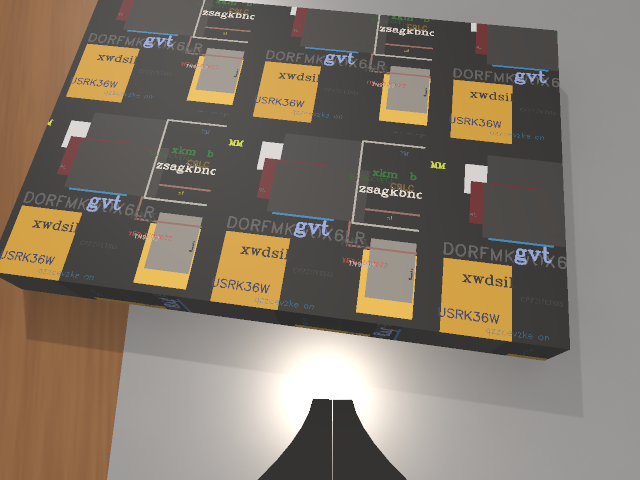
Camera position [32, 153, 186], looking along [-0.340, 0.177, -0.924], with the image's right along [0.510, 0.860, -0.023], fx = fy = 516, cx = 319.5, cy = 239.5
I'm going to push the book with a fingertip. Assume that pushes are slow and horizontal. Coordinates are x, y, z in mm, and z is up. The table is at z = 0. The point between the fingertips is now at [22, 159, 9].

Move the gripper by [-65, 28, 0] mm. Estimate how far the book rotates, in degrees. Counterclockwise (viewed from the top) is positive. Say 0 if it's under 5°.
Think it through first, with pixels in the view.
The push goes from [332, 413] to [307, 217].
In the view, it goes mostly up.
The center of mass is at [299, 155].
The push's line passes through the center of mass.
Pushing up, through the center of mass, slides it with almost no turn.
Answer: 0

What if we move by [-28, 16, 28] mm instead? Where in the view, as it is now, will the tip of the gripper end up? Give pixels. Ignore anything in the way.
[330, 292]
